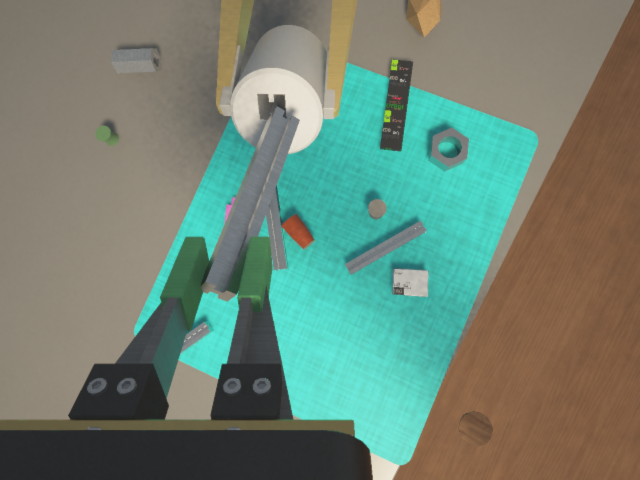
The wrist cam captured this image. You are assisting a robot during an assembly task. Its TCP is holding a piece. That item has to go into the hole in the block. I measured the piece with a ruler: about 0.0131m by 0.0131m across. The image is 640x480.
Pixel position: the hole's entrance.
(272, 107)
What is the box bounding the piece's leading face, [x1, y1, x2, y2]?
[267, 107, 300, 132]
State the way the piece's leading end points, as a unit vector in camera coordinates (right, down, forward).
[0.23, -0.85, 0.48]
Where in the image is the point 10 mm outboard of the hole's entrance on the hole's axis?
(269, 116)
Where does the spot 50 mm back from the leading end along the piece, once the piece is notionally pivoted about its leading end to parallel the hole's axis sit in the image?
(267, 177)
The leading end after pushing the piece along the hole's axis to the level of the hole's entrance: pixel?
(287, 106)
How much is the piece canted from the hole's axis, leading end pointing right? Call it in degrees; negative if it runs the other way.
3.9
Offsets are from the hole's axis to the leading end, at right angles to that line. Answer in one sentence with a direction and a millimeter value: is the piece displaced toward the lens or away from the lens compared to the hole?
It is displaced 3.4 mm toward the lens.
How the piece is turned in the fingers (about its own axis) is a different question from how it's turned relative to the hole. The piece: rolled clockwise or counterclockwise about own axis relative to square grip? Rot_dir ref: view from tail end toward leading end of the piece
Clockwise
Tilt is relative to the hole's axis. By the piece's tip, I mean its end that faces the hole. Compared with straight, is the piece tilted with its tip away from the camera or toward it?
It's tilted with its tip toward the camera.
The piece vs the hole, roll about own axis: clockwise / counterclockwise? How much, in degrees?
Clockwise, 31.9°
